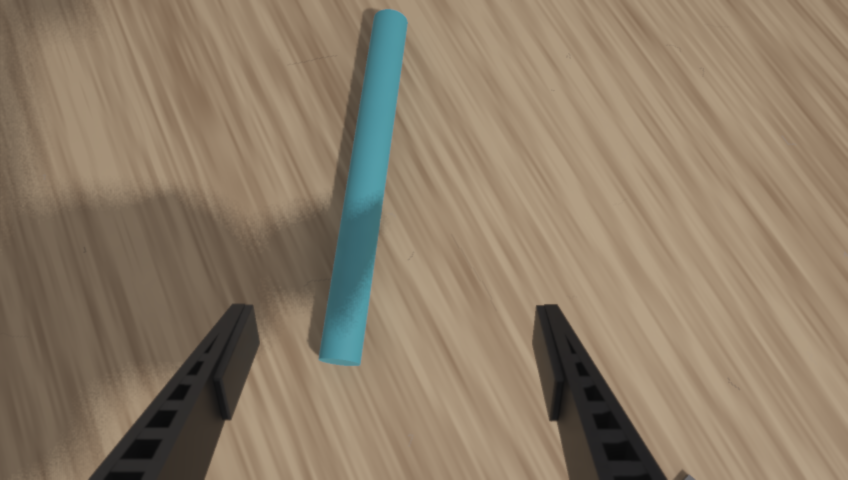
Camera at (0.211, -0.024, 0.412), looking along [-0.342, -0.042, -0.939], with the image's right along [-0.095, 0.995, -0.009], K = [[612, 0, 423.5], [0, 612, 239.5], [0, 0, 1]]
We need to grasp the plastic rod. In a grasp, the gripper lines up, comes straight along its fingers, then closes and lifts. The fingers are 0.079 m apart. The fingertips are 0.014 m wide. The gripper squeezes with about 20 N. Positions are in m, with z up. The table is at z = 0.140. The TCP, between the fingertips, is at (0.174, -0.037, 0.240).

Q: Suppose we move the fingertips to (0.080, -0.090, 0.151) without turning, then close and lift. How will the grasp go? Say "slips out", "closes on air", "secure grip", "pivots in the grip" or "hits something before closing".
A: secure grip

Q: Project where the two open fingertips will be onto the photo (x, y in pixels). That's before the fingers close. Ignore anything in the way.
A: (233, 160) and (398, 160)

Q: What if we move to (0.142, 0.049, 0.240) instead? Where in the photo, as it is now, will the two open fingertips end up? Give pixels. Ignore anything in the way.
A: (563, 243) and (829, 243)

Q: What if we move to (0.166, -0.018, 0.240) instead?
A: (328, 303) and (602, 303)

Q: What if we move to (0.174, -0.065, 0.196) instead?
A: (213, 343) and (435, 343)

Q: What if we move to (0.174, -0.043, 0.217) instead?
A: (257, 337) and (502, 337)
